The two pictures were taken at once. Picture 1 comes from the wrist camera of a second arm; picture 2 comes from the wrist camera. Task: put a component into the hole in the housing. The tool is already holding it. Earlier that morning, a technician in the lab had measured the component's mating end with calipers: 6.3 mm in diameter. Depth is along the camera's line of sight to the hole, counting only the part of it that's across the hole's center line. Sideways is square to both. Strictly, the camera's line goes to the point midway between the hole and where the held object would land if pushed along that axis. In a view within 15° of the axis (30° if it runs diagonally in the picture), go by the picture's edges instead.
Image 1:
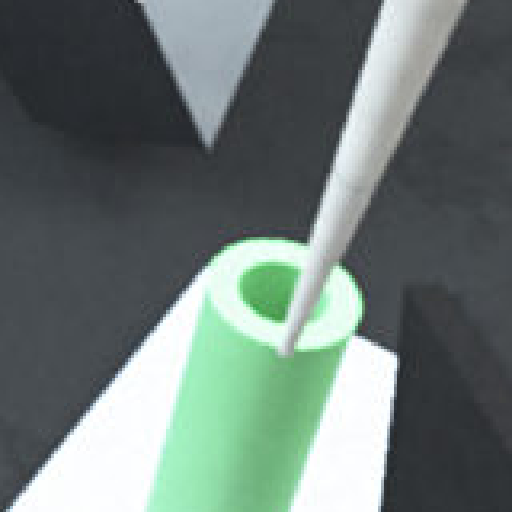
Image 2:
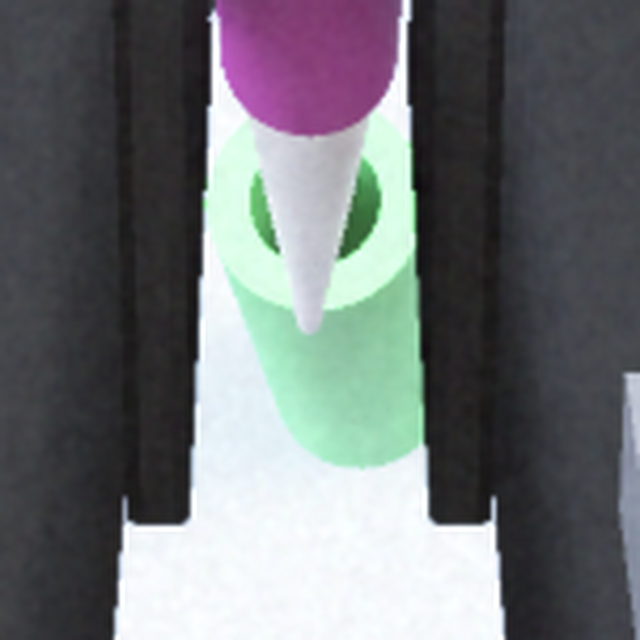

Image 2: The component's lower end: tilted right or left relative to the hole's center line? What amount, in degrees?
left, 4 degrees
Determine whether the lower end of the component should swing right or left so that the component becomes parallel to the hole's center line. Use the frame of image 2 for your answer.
right
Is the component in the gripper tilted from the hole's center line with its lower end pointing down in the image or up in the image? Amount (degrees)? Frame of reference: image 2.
down, 2 degrees
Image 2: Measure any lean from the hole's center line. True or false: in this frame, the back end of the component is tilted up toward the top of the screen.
True
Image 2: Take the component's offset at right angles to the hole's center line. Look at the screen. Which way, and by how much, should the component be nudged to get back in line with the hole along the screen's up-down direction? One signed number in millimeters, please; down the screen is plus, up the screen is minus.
-6.7 mm
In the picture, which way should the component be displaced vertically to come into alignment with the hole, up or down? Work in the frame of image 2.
Up
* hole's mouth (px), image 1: [283, 293]
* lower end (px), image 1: [285, 351]
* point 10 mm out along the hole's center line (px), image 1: [312, 199]
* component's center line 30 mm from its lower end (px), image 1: [409, 40]
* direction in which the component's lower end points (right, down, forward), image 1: [-0.13, 0.74, 0.66]
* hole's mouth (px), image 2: [315, 200]
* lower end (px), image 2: [309, 322]
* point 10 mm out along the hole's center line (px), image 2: [303, 153]
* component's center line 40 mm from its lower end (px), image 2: [309, 95]
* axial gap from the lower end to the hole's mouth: 0.2 mm
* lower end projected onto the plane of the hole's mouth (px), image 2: [309, 323]
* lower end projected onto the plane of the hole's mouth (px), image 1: [285, 353]
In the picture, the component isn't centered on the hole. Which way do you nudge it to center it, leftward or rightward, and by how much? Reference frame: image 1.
Leftward, 1.5 mm
